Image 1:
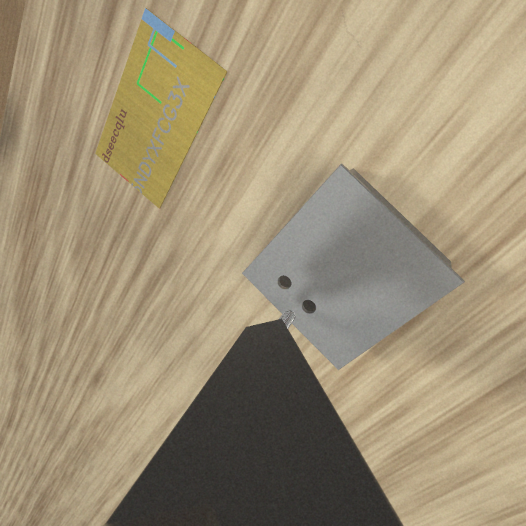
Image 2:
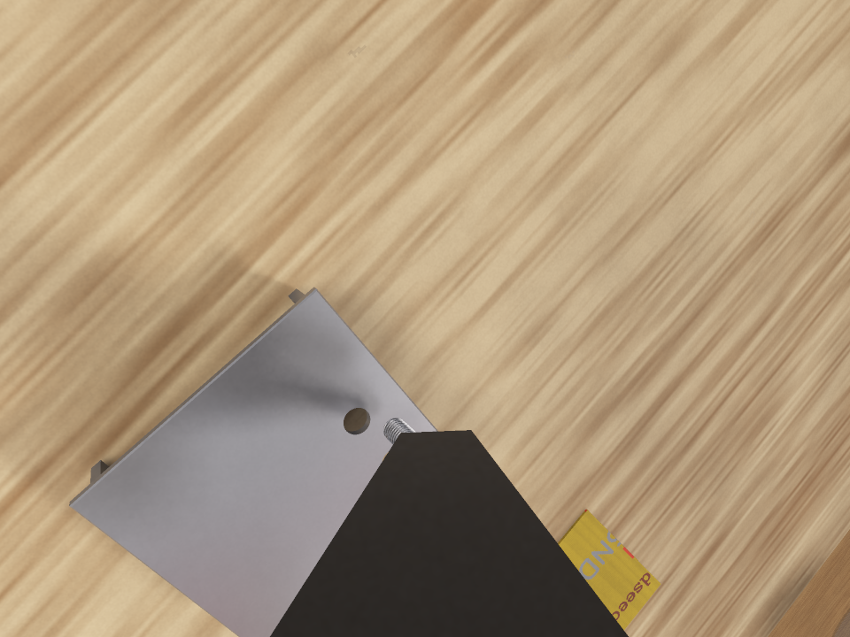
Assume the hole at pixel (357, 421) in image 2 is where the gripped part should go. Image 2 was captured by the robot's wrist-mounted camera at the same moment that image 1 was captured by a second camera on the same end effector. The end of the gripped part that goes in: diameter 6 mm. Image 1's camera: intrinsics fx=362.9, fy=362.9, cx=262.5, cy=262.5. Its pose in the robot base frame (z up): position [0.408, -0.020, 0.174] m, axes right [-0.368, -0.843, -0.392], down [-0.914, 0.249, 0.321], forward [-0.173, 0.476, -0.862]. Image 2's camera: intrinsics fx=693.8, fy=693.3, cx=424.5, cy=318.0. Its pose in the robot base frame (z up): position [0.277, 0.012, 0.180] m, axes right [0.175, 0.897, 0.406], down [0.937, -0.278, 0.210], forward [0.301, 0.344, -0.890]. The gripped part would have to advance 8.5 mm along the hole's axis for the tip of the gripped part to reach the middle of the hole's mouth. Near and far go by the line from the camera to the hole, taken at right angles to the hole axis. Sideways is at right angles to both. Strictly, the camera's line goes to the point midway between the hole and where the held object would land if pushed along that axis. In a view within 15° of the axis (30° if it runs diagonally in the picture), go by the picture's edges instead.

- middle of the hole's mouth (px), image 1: (308, 306)
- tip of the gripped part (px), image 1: (289, 314)
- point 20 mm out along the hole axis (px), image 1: (295, 326)
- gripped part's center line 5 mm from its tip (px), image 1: (286, 319)
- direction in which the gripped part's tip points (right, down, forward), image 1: [0.39, -0.32, 0.86]
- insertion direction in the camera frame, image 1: [0.39, -0.32, 0.86]
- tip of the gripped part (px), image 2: (394, 428)
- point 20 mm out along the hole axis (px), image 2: (385, 451)
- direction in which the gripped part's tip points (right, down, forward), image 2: [-0.41, -0.21, 0.89]
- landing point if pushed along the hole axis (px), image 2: (381, 417)
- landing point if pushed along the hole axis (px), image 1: (295, 307)

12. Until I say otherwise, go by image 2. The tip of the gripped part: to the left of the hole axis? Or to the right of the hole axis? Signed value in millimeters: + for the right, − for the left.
6.7
